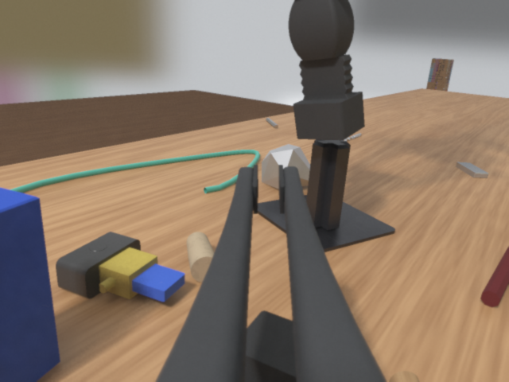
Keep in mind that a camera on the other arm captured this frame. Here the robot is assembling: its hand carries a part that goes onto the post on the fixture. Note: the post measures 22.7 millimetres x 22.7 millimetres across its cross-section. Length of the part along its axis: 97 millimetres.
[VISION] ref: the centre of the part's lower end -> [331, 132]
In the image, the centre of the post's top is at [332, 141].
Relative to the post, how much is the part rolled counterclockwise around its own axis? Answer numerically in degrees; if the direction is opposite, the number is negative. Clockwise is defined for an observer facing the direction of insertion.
22

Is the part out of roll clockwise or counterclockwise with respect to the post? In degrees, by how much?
Counterclockwise, 22°

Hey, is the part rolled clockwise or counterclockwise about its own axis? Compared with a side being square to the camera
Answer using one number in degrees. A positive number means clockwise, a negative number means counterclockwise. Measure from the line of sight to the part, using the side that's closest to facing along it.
28

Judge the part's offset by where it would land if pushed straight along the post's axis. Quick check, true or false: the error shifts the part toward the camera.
True

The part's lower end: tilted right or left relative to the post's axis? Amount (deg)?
Right, 12°

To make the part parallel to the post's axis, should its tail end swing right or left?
Right

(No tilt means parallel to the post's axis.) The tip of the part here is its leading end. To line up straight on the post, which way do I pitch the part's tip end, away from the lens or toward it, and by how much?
Toward the lens, 3°

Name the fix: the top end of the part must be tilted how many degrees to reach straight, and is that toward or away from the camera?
3 degrees away from the camera
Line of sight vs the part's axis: 76°
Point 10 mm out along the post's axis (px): [334, 125]
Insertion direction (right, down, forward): [-0.06, 0.94, 0.33]
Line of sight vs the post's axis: 78°
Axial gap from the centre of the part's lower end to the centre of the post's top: 7.1 mm
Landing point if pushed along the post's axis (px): [329, 144]
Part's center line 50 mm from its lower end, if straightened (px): [342, 43]
